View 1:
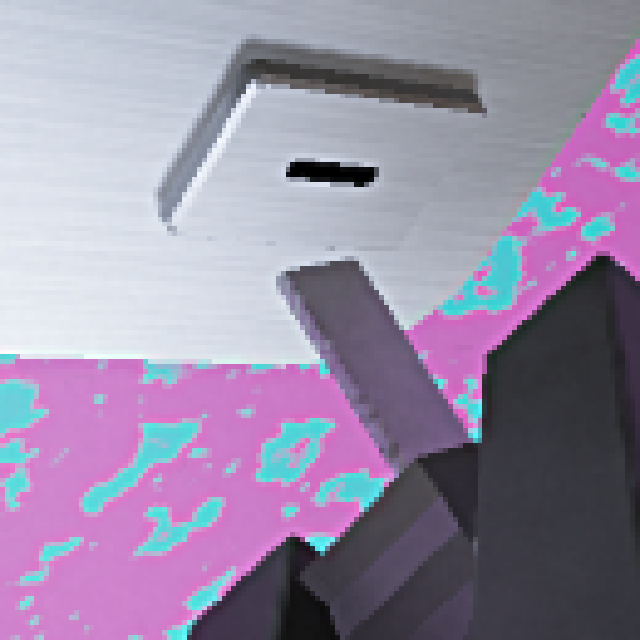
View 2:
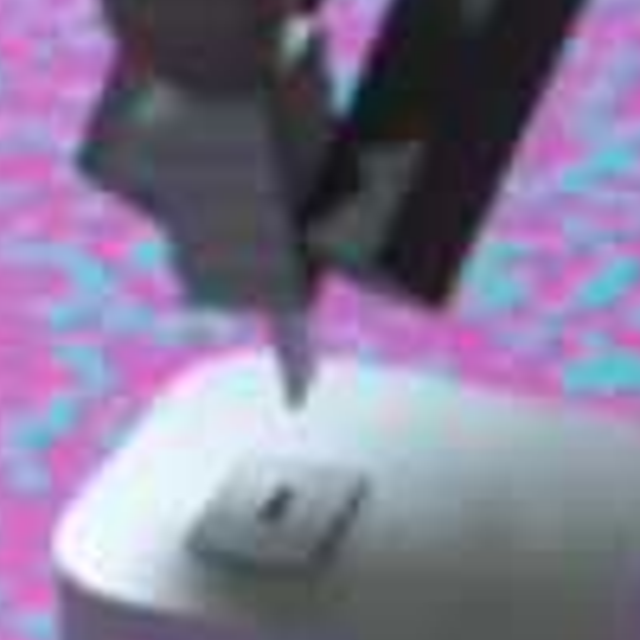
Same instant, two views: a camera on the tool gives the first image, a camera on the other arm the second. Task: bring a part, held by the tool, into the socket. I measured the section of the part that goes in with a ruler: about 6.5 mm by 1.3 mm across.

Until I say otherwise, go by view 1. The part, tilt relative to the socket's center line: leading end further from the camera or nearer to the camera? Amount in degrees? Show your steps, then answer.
Leading end at (315, 269)
10 mm back along its center line: (404, 410)
If it were straight, that would be at (388, 396)
The difference has a component of 25.1 px further from the camera
At about 9.51 px/mm, that's 25.1 / 9.51 = 2.6 mm
Its tail end leans asin(2.6 / 10) = 15° that way, so its leading end points nearer to the camera
Answer: Nearer, 15°
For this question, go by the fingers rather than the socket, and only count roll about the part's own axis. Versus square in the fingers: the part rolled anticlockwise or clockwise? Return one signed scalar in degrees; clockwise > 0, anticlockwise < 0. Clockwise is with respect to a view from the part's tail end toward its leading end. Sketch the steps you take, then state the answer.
Across its leading end, its midline runs from (309, 276) to (321, 262)
Square in the fingers, that would run from (307, 276) to (323, 262)
So it's rolled about 18° anticlockwise
Answer: -18
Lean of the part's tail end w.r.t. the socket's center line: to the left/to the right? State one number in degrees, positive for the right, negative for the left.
2
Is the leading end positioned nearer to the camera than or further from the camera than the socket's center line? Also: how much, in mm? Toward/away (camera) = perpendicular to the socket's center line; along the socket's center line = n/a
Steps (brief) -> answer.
View 1: leading end at (315, 269), socket at (332, 173)
View 2: leading end at (303, 389), socket at (277, 502)
Let g be the gap along the axis, d the offset away from view 1's camera, and s the offset to the right in view 1
s ≈ -3.8 mm
In view 1 it looks 4.2 mm out along the axis: 0.79 g + 0.61 d + 0.01 s = 4.2
In view 2 it looks 10.7 mm out along the axis: 0.86 g - 0.26 d - 0.44 s = 10.7
Solving: g = 9.1 mm, d = -4.8 mm
Answer: Nearer, 4.8 mm
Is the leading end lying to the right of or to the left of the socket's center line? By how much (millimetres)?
Left, 3.8 mm
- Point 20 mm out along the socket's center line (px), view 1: (475, 413)
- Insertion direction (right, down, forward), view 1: [-0.45, -0.75, 0.47]
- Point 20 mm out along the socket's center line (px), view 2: (282, 312)
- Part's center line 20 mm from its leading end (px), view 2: (262, 215)
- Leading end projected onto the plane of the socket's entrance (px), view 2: (300, 472)
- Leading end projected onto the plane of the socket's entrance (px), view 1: (253, 162)
